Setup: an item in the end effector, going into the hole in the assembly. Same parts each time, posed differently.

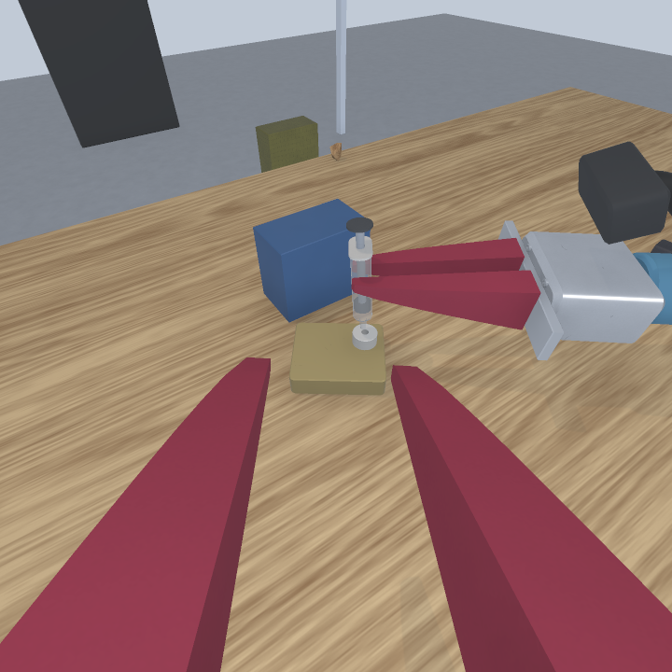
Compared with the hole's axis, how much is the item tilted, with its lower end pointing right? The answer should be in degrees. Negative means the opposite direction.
4
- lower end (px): (363, 328)
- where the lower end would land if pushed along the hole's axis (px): (362, 332)
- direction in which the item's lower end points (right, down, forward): [0.09, 0.72, 0.69]

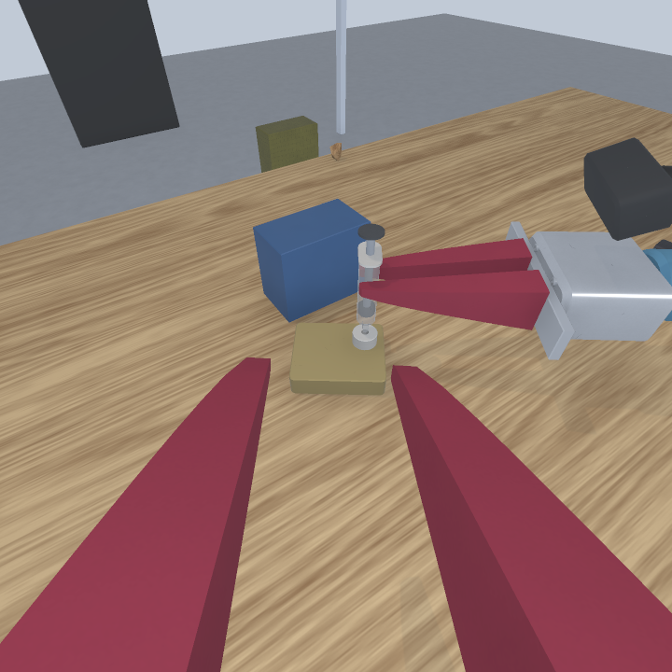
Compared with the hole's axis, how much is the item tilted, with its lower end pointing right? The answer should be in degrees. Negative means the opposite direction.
0
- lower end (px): (365, 330)
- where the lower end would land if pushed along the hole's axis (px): (365, 332)
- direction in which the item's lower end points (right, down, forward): [0.02, 0.70, 0.72]

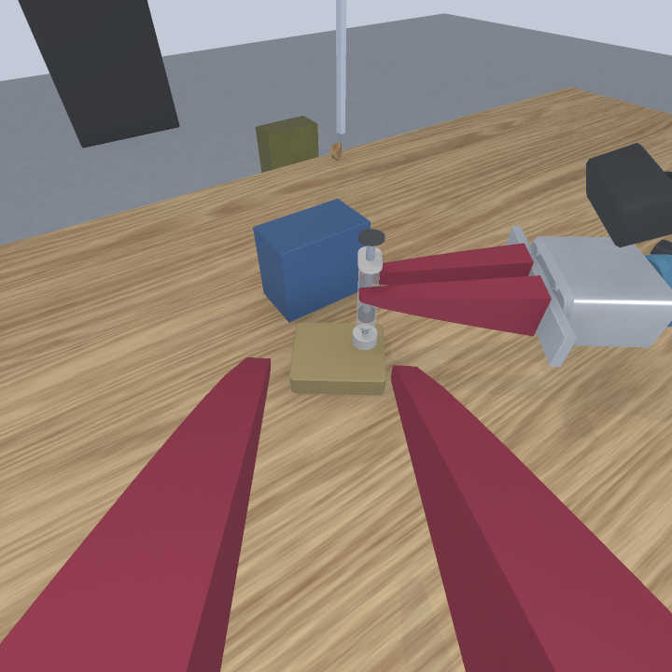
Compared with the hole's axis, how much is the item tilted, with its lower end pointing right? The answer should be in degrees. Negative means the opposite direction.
0
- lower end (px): (365, 335)
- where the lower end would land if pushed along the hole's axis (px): (365, 336)
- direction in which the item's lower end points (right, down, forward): [0.02, 0.70, 0.72]

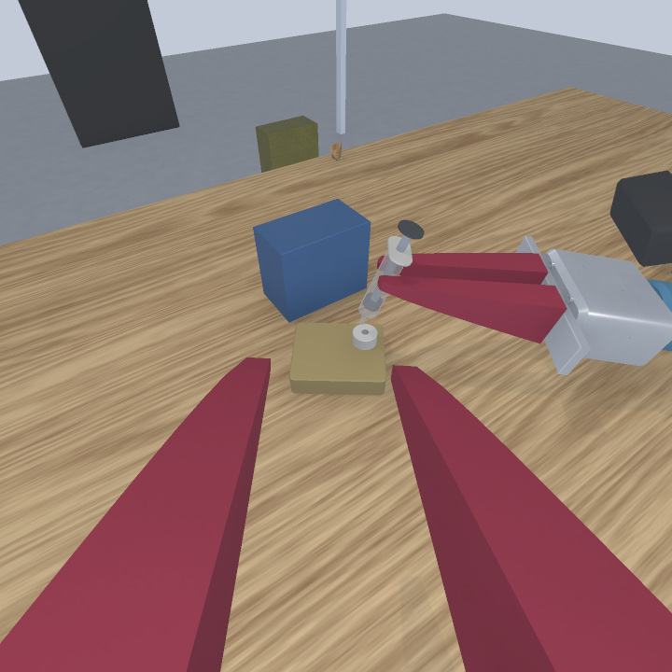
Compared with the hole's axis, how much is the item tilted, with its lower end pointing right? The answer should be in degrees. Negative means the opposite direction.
-18
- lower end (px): (361, 322)
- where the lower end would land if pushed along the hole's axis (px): (361, 332)
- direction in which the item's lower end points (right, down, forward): [-0.29, 0.63, 0.73]

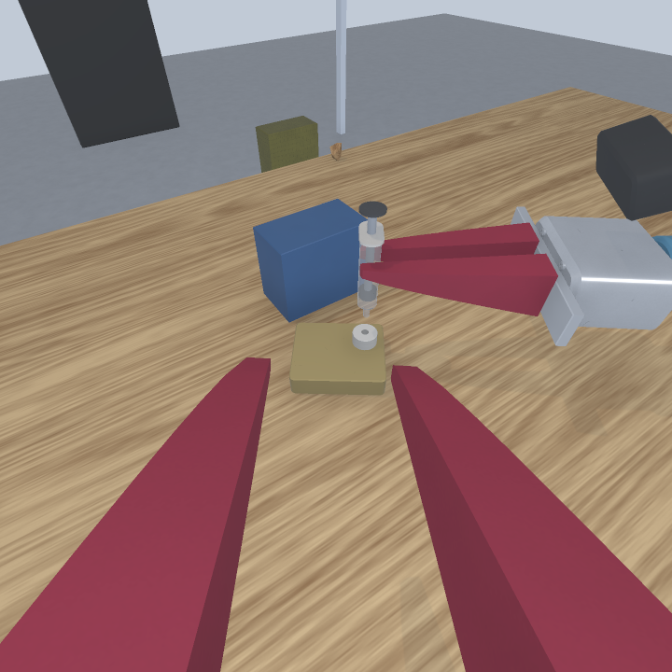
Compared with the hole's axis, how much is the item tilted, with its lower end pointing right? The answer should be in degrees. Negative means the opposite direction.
0
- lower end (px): (366, 316)
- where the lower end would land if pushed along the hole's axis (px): (365, 332)
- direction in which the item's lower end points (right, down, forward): [0.02, 0.69, 0.72]

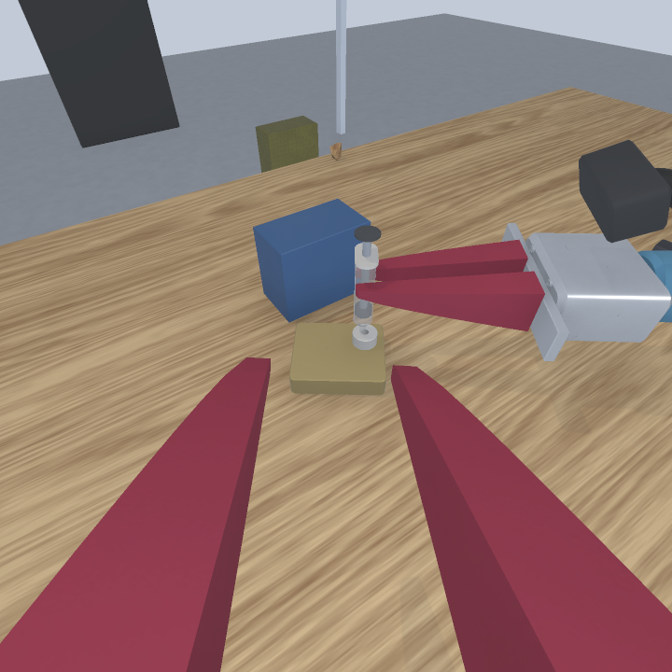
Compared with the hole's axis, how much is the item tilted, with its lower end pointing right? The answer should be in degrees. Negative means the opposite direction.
0
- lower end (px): (362, 331)
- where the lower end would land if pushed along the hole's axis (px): (362, 332)
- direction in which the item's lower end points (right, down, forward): [0.02, 0.70, 0.72]

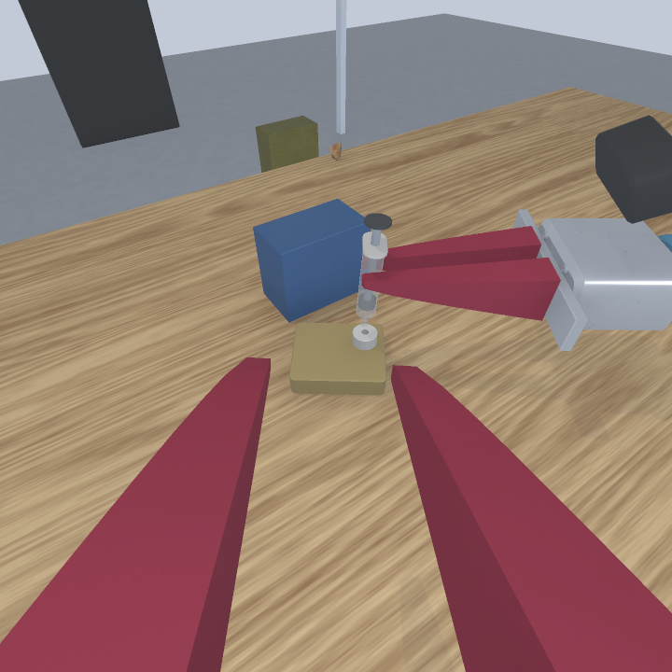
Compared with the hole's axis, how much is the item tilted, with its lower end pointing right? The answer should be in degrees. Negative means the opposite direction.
-3
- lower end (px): (363, 324)
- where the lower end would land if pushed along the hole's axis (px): (363, 334)
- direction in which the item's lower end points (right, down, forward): [-0.03, 0.69, 0.72]

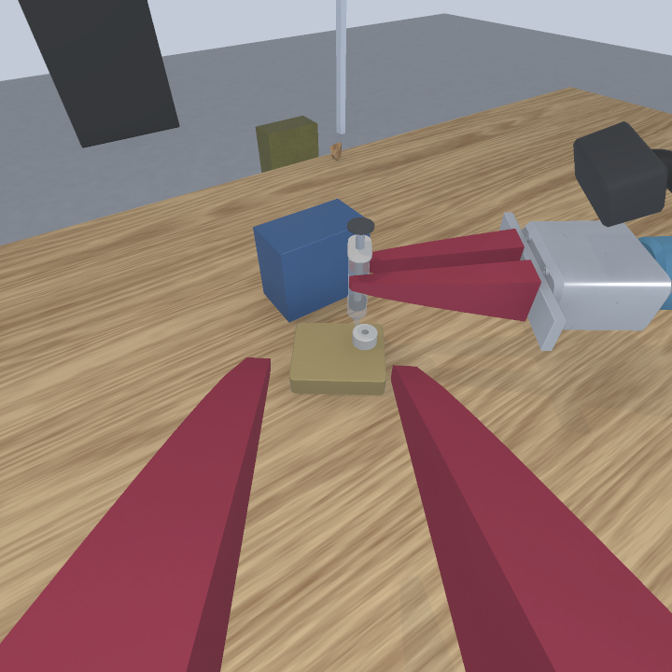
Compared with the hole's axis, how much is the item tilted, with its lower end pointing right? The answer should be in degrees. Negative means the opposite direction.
0
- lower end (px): (356, 323)
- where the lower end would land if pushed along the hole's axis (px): (356, 329)
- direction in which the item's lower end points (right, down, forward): [0.02, 0.67, 0.75]
